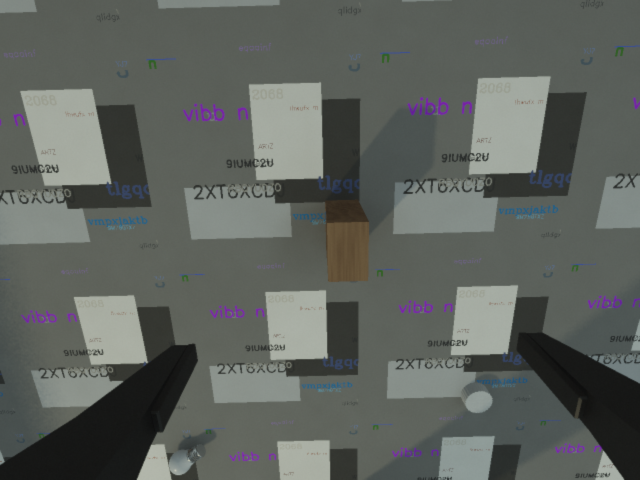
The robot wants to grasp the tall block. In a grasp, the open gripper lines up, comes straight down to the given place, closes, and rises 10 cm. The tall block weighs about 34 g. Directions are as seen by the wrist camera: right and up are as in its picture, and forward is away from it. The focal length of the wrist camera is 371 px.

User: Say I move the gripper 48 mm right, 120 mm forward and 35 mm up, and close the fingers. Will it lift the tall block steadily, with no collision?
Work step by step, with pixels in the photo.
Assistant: Open fingertips: [331, 241] and [492, 235]
Their height above the table: 41 mm
Way in: a finger hits the tall block at [330, 257].
Answer: No
